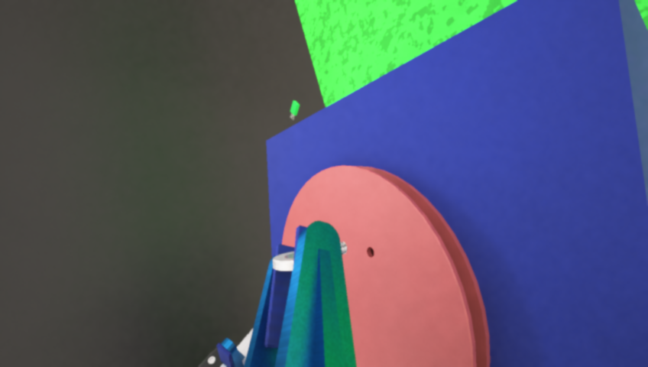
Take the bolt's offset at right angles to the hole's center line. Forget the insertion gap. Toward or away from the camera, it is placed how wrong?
Too much toward the camera
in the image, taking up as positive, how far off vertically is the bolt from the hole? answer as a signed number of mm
+3 mm
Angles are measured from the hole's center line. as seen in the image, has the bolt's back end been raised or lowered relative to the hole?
it's been lowered.
